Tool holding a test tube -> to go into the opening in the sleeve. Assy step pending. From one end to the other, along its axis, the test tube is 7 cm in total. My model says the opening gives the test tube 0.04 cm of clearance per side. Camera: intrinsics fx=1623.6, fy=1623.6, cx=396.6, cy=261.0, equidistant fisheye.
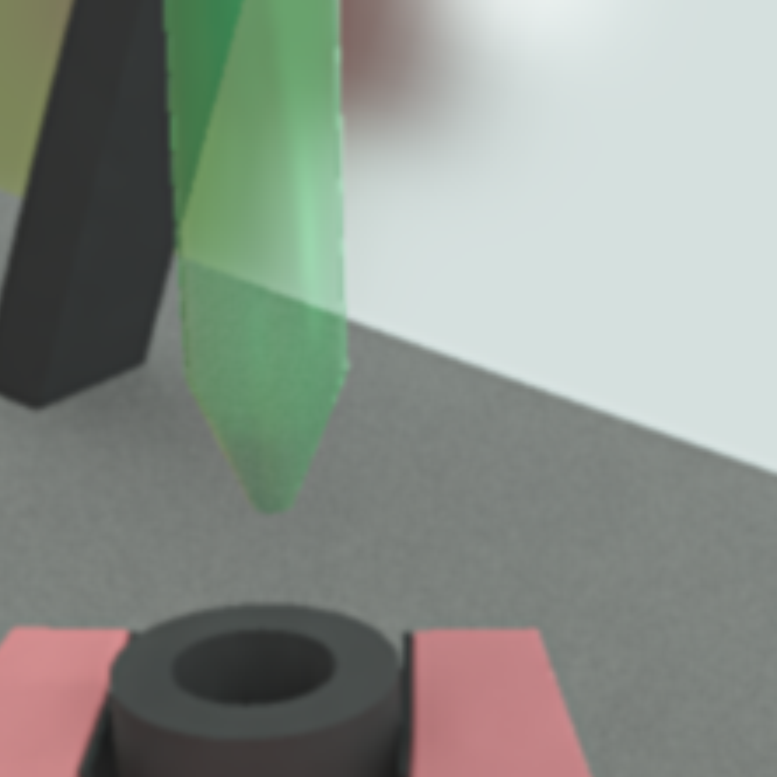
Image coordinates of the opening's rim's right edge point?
[337, 661]
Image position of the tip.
[272, 506]
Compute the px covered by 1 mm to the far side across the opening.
8.6
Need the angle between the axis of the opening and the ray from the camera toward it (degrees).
62.5°
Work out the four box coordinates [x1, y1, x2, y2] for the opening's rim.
[170, 629, 337, 705]
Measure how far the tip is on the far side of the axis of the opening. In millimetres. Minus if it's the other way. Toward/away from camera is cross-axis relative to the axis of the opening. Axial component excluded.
-1.2
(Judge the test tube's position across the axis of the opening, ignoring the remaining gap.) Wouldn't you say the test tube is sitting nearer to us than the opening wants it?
Yes
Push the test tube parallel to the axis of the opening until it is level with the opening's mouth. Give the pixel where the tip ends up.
[281, 674]
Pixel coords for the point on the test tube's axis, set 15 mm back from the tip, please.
[259, 216]
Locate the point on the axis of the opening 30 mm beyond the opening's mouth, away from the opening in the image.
[226, 104]
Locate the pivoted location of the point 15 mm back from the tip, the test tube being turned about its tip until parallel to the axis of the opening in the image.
[259, 215]
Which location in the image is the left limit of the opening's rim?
[170, 669]
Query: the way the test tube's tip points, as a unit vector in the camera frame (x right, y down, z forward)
[0.02, 0.97, 0.24]
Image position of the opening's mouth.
[253, 665]
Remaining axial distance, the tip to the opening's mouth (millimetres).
9.7 mm
